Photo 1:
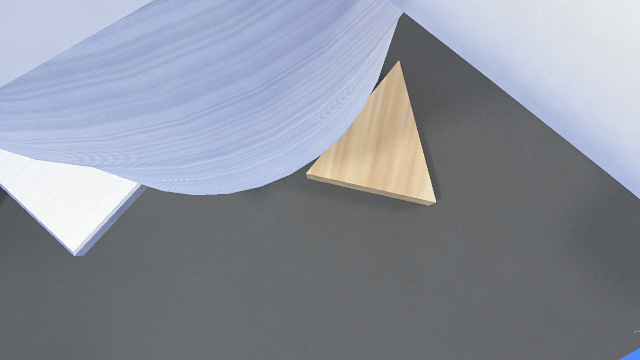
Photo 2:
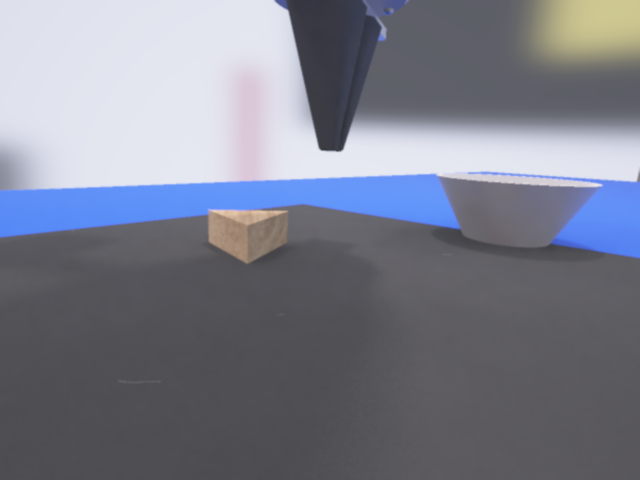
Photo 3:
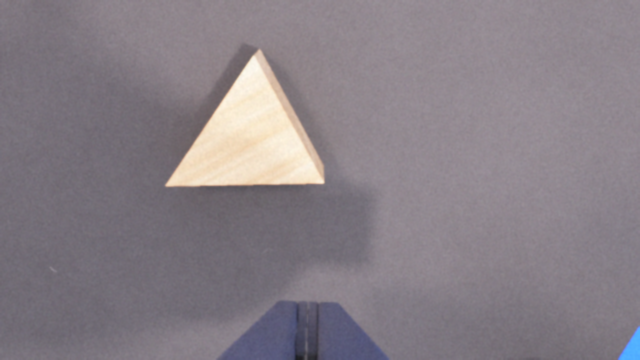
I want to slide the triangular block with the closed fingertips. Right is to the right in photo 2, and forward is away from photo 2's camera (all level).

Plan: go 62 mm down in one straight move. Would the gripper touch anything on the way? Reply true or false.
true
